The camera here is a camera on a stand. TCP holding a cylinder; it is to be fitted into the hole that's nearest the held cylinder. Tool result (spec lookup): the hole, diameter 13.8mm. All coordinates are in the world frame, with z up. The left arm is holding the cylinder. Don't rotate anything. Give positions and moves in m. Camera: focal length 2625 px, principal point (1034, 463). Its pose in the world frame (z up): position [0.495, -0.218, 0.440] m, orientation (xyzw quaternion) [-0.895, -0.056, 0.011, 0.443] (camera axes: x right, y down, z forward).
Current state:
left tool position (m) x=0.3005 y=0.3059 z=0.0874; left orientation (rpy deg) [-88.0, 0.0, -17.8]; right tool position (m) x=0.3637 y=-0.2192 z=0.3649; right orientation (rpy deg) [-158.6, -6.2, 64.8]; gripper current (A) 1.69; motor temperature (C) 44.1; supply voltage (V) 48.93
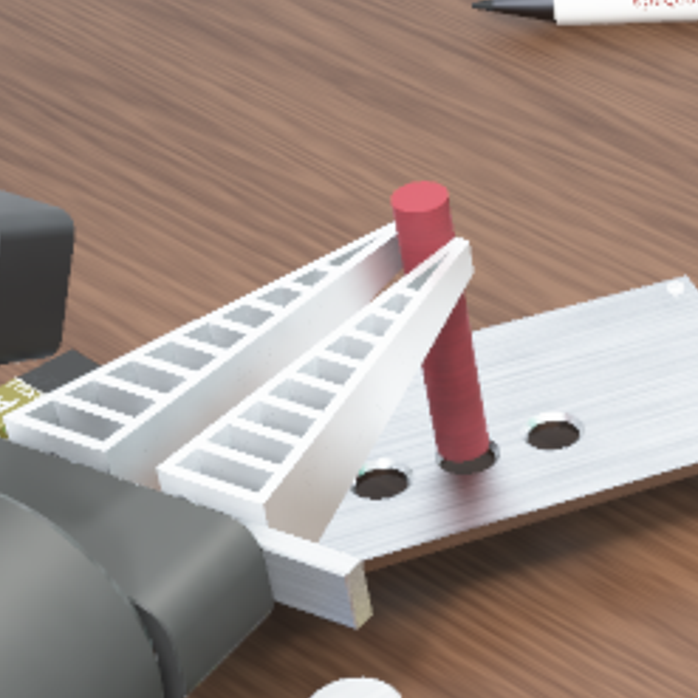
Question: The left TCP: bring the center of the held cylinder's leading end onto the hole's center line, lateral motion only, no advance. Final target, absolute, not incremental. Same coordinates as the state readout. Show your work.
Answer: Now at x=0.3005 y=0.3059 z=0.0874
Move by x=0.0013 y=-0.0009 z=0.0000
x: 0.3005 + 0.0013 = 0.3018
y: 0.3059 - 0.0009 = 0.3050
z: 0.0874 + 0.0000 = 0.0874
Answer: x=0.3018 y=0.3050 z=0.0874
